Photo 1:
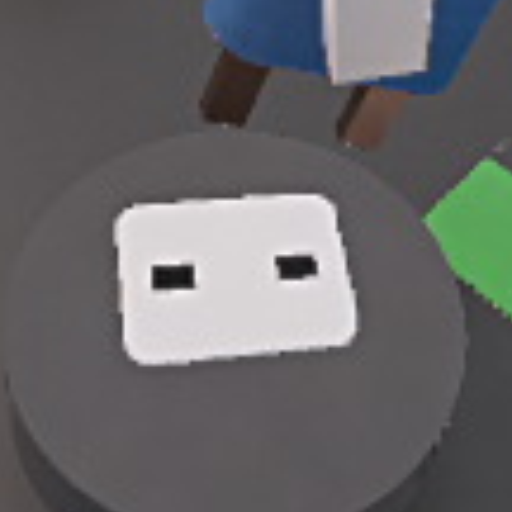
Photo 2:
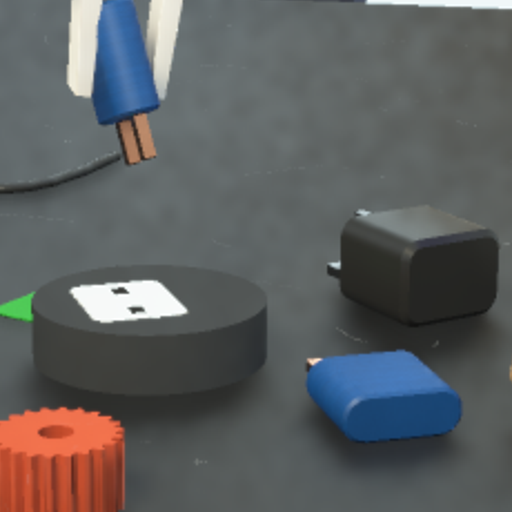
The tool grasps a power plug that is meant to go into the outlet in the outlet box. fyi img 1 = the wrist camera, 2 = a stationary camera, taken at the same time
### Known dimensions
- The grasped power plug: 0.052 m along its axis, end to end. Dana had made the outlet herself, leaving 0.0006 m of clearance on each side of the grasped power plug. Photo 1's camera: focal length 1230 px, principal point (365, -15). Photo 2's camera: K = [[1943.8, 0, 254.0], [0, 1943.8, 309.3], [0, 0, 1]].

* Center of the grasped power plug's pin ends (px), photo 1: (288, 129)
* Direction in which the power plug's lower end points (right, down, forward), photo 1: [-0.40, 0.80, 0.45]
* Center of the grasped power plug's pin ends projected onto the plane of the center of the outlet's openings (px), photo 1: (260, 299)
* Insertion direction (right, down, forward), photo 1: [-0.15, 0.72, 0.68]
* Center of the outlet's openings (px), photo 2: (128, 300)
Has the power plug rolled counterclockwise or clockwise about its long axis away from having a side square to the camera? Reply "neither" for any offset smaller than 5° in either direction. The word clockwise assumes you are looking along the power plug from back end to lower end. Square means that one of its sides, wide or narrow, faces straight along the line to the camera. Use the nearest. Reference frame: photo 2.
Counterclockwise
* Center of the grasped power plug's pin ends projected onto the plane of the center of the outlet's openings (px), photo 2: (142, 295)
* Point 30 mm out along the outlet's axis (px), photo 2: (127, 213)
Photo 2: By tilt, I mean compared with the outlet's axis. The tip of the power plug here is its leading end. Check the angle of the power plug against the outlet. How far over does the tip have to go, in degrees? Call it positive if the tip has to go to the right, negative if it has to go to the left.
-14°
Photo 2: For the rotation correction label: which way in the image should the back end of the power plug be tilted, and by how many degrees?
Right, 14°
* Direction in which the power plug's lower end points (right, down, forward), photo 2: [0.25, 0.97, 0.07]
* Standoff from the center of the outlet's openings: 46.5 mm
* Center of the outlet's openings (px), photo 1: (235, 272)
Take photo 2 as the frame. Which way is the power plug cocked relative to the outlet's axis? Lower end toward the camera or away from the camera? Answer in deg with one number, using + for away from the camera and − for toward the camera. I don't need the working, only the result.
-15
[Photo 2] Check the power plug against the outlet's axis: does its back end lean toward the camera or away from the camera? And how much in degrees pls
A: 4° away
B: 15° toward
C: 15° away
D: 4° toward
C
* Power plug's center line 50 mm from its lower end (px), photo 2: (103, 14)
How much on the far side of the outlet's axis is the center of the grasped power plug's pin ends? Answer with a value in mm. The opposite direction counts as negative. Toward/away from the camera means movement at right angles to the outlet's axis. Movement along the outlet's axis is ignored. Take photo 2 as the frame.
4.9
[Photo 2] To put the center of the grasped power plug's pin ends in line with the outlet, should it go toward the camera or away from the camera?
Toward
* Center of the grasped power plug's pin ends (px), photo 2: (141, 161)
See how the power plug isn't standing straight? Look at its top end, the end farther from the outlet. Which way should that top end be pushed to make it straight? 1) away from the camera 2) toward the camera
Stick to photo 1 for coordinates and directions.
2
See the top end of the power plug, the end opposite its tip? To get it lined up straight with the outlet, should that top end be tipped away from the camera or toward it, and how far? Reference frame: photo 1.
Toward the camera, 14 degrees.
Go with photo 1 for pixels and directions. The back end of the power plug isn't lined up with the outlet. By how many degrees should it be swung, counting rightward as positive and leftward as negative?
-14°
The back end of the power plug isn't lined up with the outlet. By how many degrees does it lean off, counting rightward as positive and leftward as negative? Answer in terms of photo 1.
+14°
